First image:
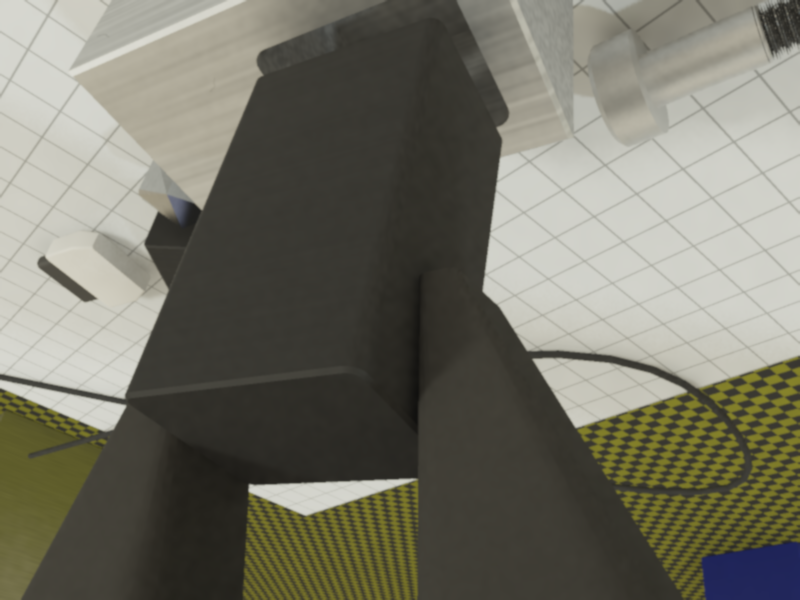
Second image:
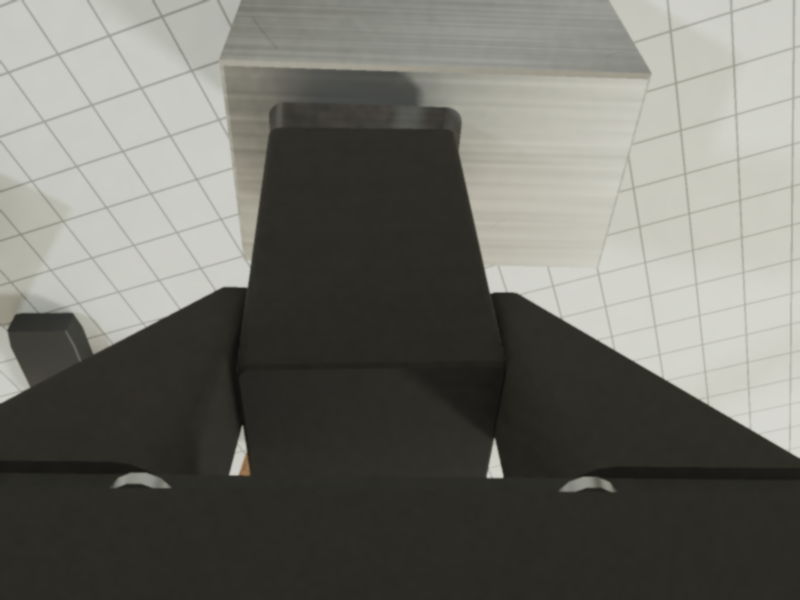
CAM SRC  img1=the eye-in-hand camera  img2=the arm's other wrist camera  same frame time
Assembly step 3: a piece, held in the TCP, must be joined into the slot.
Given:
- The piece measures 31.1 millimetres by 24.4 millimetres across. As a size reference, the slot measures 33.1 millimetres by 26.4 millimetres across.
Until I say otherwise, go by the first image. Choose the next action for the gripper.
It's lined up and straight, so push it straight in.
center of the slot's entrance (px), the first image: (383, 89)
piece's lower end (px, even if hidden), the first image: (380, 111)
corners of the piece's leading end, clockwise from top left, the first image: (256, 79), (437, 15), (502, 143), (336, 185)
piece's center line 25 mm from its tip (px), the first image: (346, 238)
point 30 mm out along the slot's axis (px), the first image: (351, 234)
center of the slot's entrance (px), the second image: (365, 171)
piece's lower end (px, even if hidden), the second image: (362, 189)
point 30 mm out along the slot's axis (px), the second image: (361, 278)
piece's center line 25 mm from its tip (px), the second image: (365, 281)
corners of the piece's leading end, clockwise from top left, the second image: (270, 128), (453, 130), (442, 242), (279, 242)
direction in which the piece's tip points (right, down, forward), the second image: [-0.06, -0.67, 0.74]
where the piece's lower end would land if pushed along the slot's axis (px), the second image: (362, 172)
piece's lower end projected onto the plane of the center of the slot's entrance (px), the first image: (385, 87)
